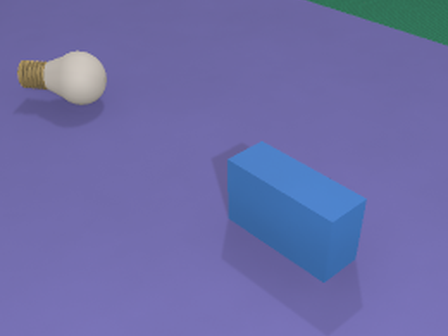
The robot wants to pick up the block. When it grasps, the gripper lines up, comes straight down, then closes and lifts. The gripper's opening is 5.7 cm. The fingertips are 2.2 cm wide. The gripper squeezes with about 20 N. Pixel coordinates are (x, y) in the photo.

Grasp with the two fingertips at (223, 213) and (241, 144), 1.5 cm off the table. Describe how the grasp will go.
It slips out as the fingers close.
